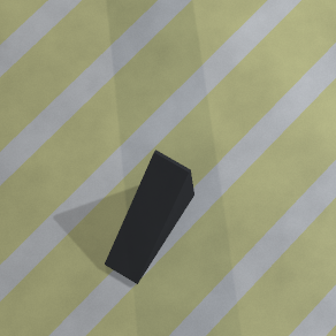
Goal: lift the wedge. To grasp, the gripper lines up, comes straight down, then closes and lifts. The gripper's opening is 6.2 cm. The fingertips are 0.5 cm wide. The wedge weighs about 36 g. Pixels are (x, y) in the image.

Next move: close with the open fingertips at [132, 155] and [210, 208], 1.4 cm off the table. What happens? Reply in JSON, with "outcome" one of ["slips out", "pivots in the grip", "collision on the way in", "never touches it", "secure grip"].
{"outcome": "secure grip"}
